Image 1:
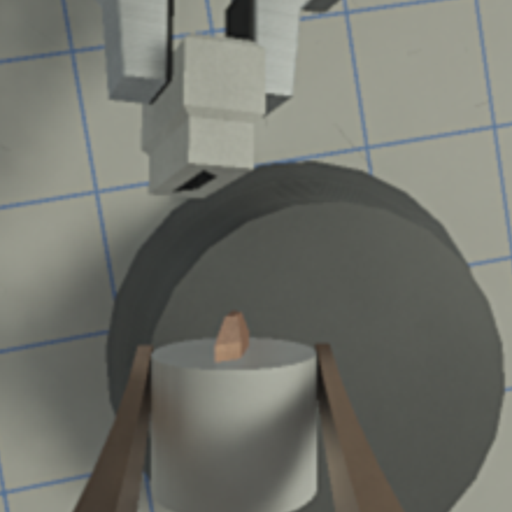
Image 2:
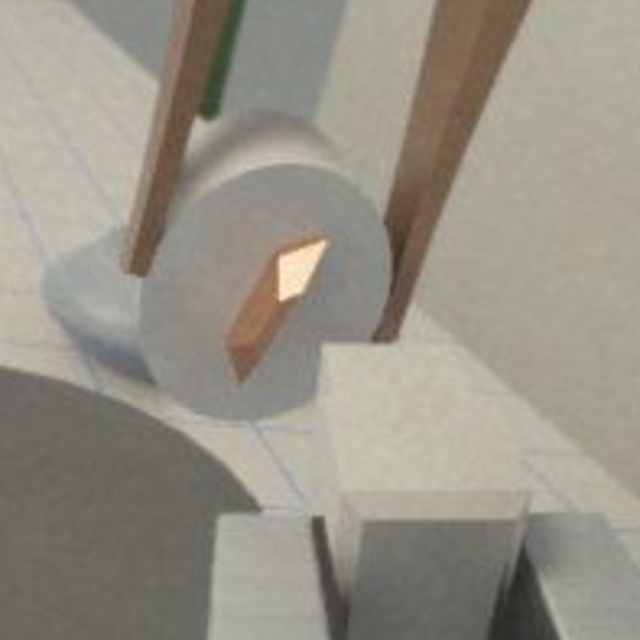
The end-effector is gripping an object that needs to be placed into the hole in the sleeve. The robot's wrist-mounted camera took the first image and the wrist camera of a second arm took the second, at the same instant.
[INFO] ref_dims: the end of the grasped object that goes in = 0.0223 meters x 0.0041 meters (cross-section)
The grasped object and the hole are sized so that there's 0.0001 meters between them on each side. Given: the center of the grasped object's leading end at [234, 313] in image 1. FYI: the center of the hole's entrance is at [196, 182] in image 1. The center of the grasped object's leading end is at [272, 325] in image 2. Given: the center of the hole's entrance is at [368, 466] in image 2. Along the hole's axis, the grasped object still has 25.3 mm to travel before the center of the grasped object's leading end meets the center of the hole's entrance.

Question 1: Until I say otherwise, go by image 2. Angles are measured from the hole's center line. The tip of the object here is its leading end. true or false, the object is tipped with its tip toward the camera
true

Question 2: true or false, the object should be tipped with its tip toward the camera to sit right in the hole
false

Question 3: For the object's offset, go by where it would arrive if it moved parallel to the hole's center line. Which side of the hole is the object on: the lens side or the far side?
the lens side

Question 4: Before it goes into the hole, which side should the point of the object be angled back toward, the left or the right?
It should be angled back toward the left.

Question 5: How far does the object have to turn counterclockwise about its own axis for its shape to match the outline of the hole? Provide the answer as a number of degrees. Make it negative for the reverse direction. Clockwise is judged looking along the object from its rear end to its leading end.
-27
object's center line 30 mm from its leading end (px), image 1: [234, 471]
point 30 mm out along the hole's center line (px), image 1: [194, 338]
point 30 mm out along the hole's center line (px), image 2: [329, 309]
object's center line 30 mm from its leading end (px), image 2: [240, 235]
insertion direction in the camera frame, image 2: [0.00, 0.57, -0.82]
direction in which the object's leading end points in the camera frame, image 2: [0.05, 0.46, -0.89]
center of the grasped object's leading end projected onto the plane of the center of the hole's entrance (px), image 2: [295, 460]
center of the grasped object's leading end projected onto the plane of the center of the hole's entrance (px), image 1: [234, 184]

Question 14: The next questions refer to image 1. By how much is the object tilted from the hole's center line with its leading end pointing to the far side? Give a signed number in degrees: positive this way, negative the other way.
-8

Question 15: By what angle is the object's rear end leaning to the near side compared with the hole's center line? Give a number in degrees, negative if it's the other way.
-8

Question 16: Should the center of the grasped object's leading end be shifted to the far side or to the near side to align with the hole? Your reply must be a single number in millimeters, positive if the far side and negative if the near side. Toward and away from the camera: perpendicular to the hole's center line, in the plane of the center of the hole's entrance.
-1.5

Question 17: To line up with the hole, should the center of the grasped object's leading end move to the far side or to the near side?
near side
